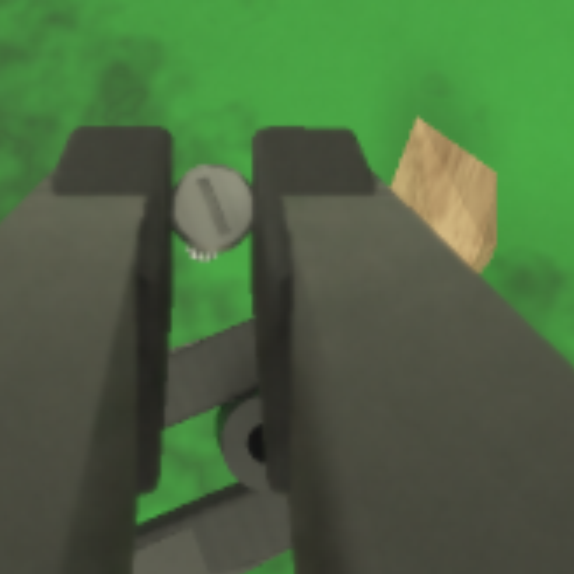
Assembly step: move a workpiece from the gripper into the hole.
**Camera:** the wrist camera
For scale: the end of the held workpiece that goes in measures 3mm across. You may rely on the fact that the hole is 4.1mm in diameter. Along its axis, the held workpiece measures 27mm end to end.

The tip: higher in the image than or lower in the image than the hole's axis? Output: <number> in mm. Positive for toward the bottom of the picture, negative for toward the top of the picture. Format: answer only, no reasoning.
-18.1
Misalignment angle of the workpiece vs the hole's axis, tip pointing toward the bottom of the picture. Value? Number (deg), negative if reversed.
1
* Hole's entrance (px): [267, 443]
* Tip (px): [203, 244]
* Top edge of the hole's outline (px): [267, 422]
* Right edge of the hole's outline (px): [287, 443]
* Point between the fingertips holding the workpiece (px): [212, 212]
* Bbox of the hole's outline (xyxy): [247, 422, 287, 464]
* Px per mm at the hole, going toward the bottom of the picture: 10.2
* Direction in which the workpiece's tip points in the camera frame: [-0.04, 0.24, 0.97]
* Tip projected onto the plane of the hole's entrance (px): [199, 264]
